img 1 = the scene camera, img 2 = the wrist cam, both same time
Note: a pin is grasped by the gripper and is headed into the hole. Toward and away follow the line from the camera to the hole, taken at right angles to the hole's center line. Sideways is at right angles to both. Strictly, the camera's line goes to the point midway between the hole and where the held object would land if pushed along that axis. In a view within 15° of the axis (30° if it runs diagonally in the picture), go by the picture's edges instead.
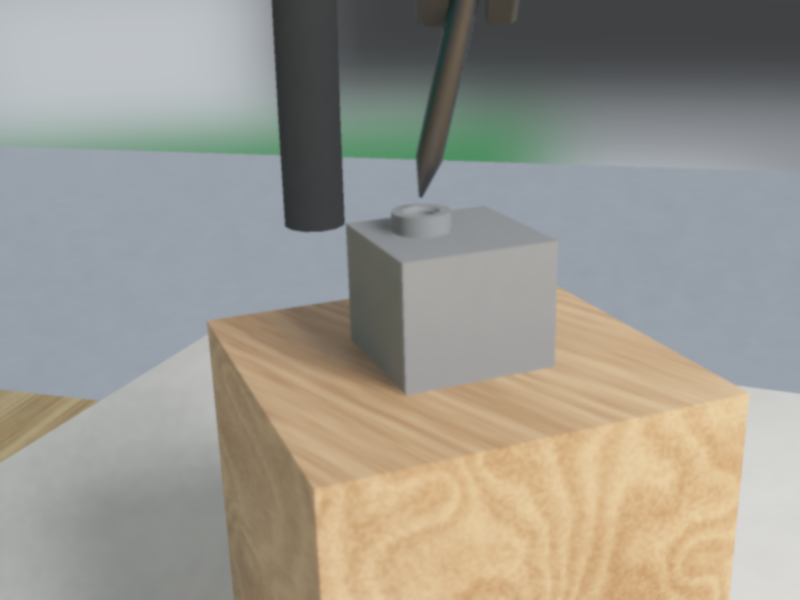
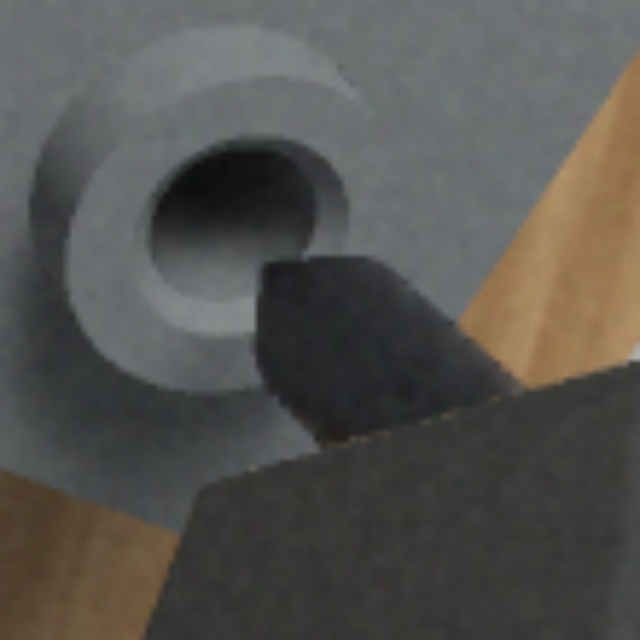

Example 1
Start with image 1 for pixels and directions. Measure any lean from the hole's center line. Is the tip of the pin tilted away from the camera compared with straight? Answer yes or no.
yes
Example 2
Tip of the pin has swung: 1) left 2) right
1
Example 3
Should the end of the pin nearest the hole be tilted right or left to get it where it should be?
right
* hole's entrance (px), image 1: [421, 210]
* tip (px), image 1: [420, 197]
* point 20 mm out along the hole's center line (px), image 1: [419, 119]
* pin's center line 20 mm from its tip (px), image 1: [440, 108]
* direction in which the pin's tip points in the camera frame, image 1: [-0.20, 0.89, 0.40]
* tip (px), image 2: [271, 272]
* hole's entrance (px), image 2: [241, 236]
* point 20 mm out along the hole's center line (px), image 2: [432, 506]
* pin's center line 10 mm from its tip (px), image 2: [347, 345]
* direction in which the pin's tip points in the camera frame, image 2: [-0.47, -0.17, 0.87]
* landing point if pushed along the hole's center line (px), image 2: [244, 235]
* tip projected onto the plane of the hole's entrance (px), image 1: [420, 210]
